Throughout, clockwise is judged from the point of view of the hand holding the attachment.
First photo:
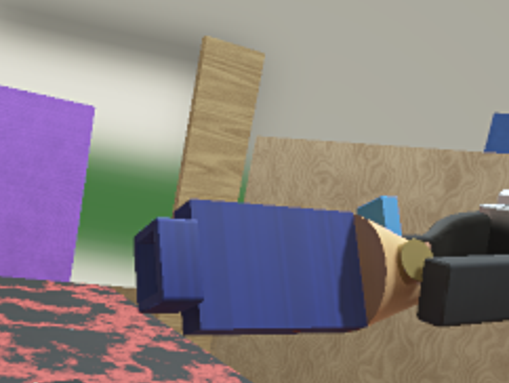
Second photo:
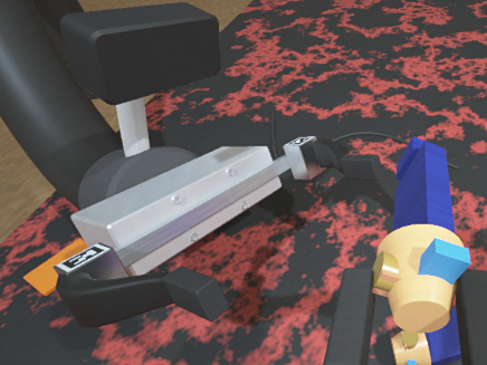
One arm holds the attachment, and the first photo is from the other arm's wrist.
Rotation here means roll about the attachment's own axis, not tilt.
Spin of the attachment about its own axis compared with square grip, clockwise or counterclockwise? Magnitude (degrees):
Clockwise, 26°
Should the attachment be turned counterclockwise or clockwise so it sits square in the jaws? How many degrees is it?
Counterclockwise, 26°
